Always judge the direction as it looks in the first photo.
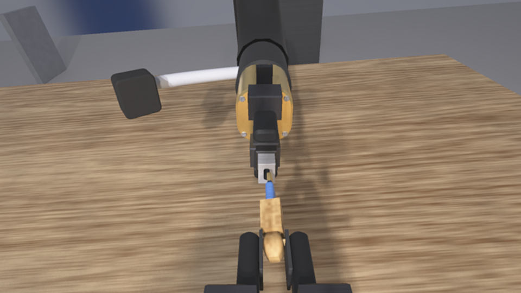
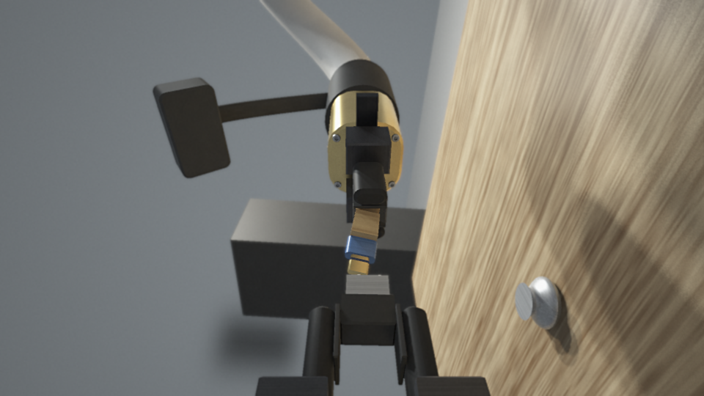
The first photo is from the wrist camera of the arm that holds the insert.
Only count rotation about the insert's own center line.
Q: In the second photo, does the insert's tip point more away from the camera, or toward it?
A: Toward
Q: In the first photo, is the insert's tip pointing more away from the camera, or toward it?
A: Away
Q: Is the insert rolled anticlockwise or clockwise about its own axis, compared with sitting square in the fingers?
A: Anticlockwise
